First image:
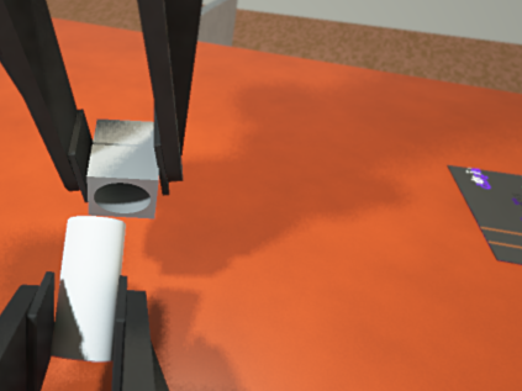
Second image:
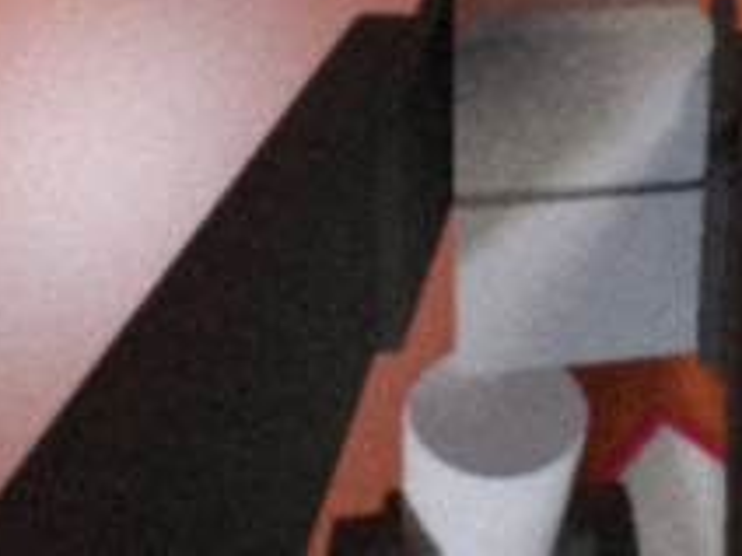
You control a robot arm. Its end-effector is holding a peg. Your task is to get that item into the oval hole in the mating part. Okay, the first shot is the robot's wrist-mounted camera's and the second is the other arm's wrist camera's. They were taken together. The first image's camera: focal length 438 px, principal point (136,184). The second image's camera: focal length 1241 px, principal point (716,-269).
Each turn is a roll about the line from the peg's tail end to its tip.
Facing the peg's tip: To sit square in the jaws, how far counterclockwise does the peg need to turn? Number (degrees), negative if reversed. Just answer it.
12
